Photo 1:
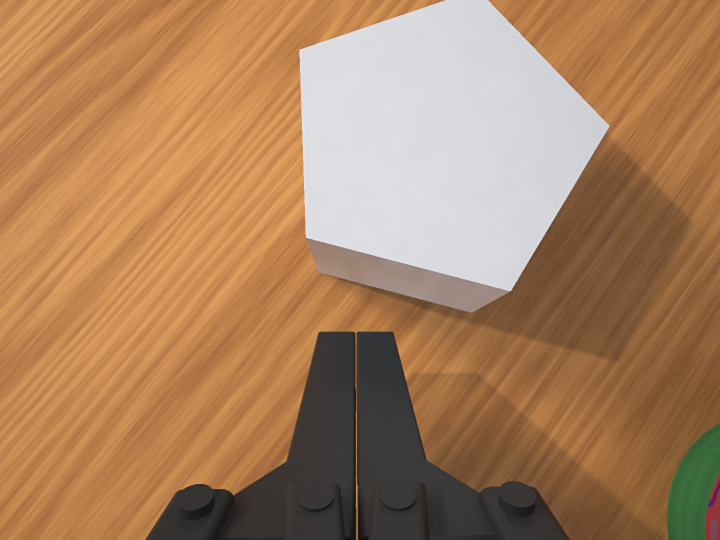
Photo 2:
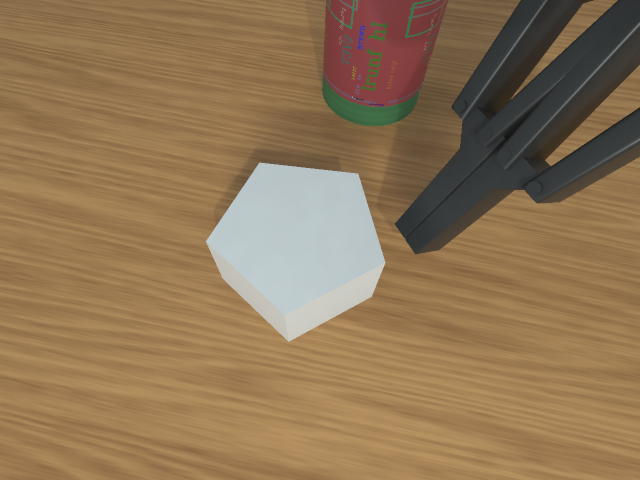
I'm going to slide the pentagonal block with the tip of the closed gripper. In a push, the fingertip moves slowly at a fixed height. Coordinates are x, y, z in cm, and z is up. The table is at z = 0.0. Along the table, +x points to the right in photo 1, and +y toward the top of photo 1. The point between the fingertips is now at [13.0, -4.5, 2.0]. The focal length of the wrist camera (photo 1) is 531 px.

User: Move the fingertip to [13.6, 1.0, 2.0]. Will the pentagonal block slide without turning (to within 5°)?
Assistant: No

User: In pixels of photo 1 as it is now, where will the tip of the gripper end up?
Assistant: [381, 141]

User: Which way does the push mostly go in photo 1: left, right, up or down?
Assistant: up

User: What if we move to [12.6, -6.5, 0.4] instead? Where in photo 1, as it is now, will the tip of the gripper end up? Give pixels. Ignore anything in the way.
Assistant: [338, 449]

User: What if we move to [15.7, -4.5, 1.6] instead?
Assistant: [472, 368]
